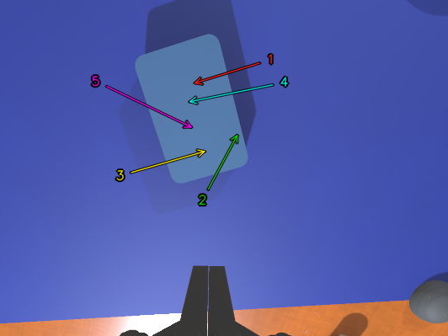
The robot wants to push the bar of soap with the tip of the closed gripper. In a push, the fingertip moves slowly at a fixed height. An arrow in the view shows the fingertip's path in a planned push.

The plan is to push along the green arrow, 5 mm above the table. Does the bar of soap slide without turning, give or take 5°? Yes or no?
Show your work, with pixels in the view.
The push goes from (208, 189) to (237, 135).
In the view, it goes mostly up.
The center of mass is at (194, 113).
The push's line passes right of the center of mass.
Pushing up, right of the center of mass, turns it counterclockwise.
Answer: No
